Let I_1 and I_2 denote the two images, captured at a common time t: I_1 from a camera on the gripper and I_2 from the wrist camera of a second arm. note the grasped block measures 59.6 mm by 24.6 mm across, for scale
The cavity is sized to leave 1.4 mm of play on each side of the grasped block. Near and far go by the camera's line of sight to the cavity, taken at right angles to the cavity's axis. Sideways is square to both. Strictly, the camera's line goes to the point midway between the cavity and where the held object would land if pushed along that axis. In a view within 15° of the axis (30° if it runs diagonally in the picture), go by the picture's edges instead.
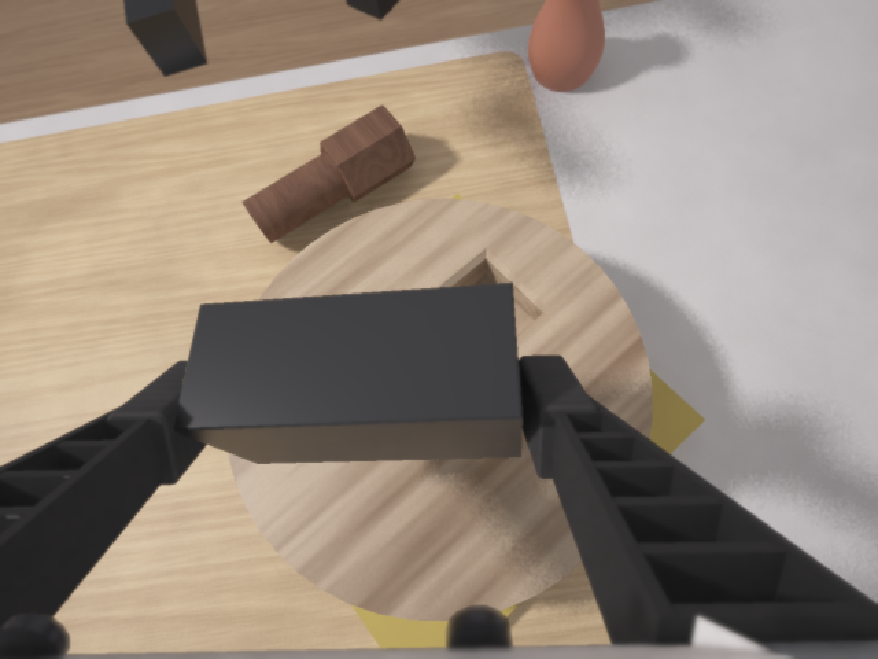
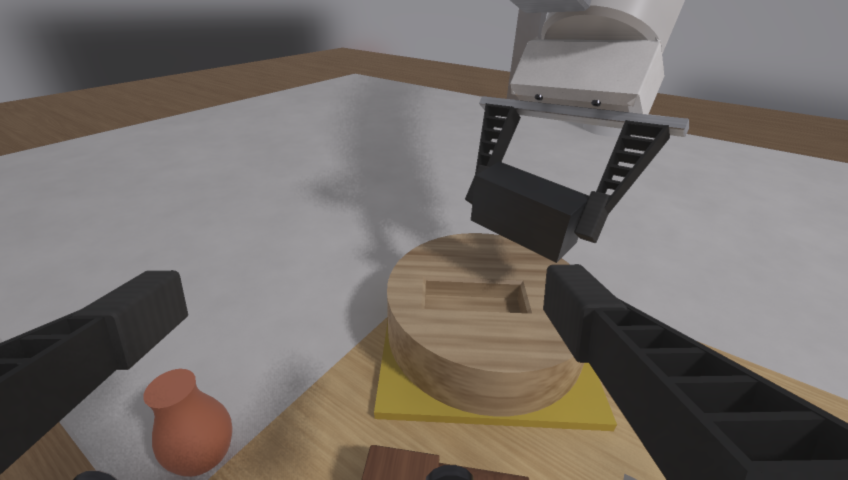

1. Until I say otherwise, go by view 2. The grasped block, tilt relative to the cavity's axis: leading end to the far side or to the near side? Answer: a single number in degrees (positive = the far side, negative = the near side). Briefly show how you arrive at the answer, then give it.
Leading end at [521, 231]
30 mm back along its center line: [530, 189]
If it were straight, that would be at [530, 187]
The difference has a component of 1.8 px to the near side
At about 0.75 px/mm, that's 1.8 / 0.75 = 2.4 mm
Its top leans asin(2.4 / 30) = 5° that way, so its leading end points to the far side
=> +5
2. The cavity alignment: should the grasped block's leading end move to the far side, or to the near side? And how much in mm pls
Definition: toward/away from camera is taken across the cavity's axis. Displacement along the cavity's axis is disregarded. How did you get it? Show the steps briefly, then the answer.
View 2: leading end at [521, 231], cavity at [474, 294]
View 1: leading end at [387, 407], cavity at [442, 342]
Let g be the gap along the axis, d the offset away from view 2's camera, and s the offset to the right in view 2
s ≈ 22.2 mm
In view 2 it looks 41.4 mm out along the axis: 0.76 g + 0.64 d - 0.04 s = 41.4
In view 1 it looks -11.3 mm out along the axis: 0.34 g - 0.91 d - 0.24 s = -11.3
Solving: g = 38.1 mm, d = 20.8 mm
=> 20.8 mm to the near side
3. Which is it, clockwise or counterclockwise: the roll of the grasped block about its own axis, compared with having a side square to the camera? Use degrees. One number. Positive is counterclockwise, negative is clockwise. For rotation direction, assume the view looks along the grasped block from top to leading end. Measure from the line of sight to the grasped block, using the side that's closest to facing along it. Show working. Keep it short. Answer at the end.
Across its leading end, its midline runs from [482, 213] to [566, 253]
Square to the camera, that would run from [474, 222] to [571, 241]
So it's rolled about 25° clockwise
=> -25
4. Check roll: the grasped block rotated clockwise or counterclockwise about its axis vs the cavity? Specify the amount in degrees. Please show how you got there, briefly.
Across its leading end, its midline runs from [482, 213] to [566, 253]
Matched to the cavity, that would run from [473, 230] to [570, 233]
So it's rolled about 40° clockwise
=> 40° clockwise
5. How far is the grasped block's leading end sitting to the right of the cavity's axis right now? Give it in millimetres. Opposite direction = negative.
+22.2
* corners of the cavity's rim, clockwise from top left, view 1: [340, 375], [485, 255], [543, 310], [393, 440]
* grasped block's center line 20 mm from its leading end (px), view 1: [364, 378]
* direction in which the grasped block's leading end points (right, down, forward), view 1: [0.14, 0.41, 0.90]
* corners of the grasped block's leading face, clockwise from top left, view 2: [471, 220], [492, 205], [575, 243], [556, 263]
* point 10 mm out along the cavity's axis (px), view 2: [476, 281]
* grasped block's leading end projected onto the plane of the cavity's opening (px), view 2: [512, 280]
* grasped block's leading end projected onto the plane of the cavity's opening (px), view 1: [411, 433]
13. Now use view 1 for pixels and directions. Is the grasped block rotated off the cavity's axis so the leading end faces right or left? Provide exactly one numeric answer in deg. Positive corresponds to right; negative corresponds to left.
+1
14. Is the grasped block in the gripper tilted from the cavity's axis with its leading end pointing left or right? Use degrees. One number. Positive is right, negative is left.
+1
